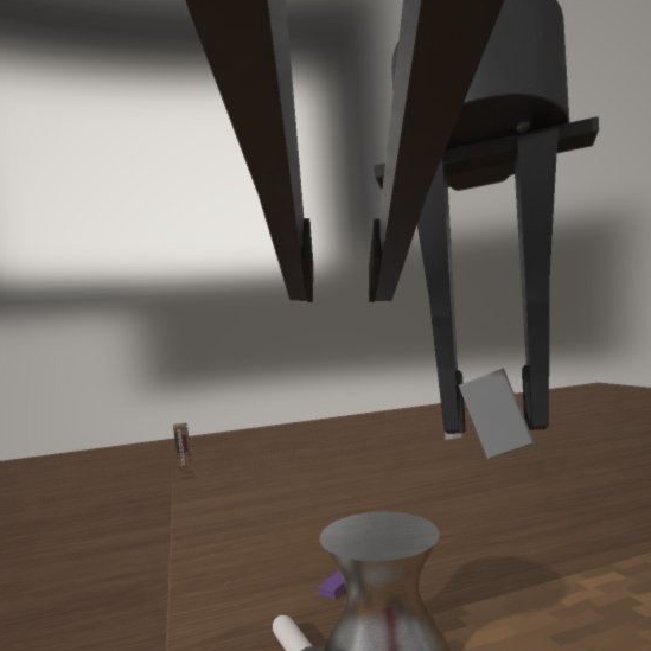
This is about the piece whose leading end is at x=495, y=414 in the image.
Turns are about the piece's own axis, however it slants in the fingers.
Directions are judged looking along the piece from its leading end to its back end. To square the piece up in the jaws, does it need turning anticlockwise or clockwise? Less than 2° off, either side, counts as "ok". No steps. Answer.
clockwise

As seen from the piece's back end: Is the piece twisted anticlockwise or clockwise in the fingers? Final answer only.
clockwise

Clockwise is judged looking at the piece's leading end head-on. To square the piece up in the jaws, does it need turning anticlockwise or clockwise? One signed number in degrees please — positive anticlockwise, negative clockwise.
-18

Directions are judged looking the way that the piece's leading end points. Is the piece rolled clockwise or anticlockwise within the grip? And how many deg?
clockwise, 18°

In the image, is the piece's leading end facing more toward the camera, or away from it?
toward
